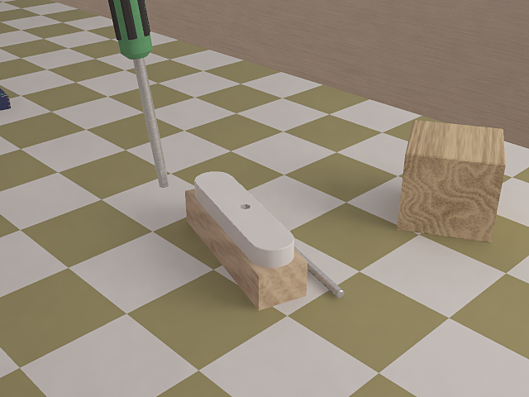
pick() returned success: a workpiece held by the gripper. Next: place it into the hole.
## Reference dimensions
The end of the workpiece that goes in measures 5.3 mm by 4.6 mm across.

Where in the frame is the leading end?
[164, 185]
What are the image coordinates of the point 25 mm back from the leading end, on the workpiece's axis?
[155, 141]
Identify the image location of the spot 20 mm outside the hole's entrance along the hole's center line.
[244, 171]
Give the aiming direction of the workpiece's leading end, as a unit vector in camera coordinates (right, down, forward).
[0.12, 0.89, 0.43]
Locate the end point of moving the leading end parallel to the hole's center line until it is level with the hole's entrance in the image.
[165, 195]
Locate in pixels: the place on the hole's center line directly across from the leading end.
[245, 197]
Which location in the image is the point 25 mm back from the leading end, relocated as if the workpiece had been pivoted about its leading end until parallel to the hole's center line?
[161, 141]
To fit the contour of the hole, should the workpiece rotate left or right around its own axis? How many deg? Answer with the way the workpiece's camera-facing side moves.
Can't tell exactly from this view: somewhere between 22° left and 24° right. A closer look or another angle would help.
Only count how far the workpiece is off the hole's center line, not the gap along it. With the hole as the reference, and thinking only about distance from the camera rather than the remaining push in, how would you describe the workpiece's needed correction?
Closer to the camera
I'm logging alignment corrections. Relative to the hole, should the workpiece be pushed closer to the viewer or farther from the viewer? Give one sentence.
It should be pushed closer to the viewer.
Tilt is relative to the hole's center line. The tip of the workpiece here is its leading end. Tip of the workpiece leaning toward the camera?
Yes
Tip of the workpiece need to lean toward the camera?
No
